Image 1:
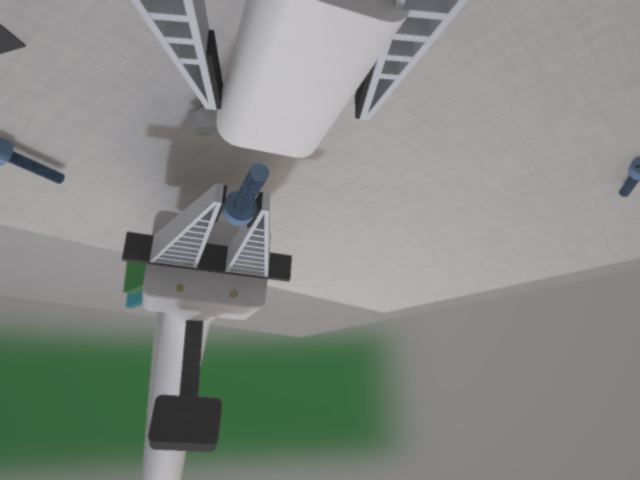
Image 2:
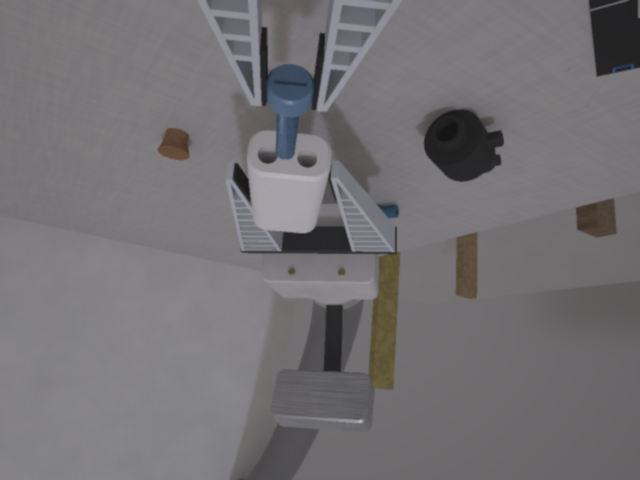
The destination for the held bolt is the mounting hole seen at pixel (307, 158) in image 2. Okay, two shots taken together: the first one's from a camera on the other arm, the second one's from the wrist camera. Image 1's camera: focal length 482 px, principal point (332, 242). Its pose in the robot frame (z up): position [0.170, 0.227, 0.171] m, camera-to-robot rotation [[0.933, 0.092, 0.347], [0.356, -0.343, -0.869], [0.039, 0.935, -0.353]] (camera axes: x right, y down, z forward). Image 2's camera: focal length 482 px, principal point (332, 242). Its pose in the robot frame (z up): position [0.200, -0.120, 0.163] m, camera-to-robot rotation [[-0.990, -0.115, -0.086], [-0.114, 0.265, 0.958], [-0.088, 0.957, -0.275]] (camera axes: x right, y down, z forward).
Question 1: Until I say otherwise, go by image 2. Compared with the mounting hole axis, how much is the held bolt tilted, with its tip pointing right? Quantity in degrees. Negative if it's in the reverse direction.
-1
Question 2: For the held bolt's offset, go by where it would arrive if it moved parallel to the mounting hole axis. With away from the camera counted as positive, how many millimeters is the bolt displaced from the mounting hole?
-8 mm
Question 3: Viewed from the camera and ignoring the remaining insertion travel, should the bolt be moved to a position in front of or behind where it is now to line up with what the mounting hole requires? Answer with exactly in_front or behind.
behind
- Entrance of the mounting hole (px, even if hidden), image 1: (246, 125)
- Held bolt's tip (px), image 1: (260, 171)
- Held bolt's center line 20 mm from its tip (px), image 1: (249, 191)
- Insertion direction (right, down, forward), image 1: [0.36, -0.30, -0.88]
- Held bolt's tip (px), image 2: (285, 151)
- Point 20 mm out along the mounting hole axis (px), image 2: (310, 135)
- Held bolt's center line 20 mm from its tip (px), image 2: (287, 125)
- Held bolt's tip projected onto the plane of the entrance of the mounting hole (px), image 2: (284, 172)
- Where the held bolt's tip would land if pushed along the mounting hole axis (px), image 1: (271, 149)
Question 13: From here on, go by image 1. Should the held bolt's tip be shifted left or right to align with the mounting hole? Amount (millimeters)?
12 mm left
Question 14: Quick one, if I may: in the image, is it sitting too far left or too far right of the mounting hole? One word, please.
right
